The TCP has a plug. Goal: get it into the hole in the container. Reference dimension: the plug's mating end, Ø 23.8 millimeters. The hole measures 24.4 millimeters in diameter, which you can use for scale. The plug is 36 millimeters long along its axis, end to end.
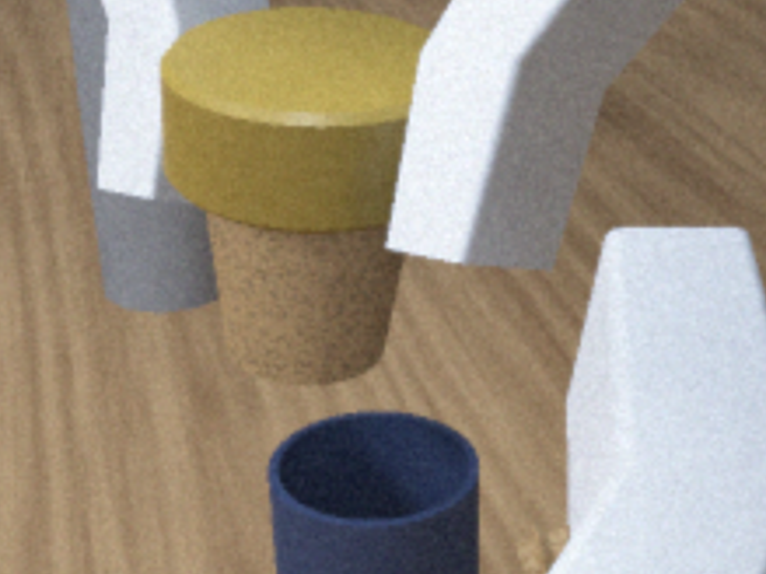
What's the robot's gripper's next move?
Swing the plug's back end 4.5 degrees left and 4.1 degrees to the far side, pivoting on its tip. Shift the plug 7.6 mm right and 2.9 mm to the near side. Then slide it straight in.
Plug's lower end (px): (305, 341)
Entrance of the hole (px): (373, 465)
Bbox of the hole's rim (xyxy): [278, 415, 469, 520]
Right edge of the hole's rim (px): (468, 460)
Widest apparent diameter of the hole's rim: 191 px
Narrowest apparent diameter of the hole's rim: 104 px
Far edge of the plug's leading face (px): (305, 301)
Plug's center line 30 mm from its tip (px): (311, 111)
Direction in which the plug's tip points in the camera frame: [-0.02, 0.82, 0.58]
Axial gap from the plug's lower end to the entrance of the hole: 16.7 mm
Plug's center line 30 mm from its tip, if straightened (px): (290, 105)
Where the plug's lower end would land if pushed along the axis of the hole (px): (313, 455)
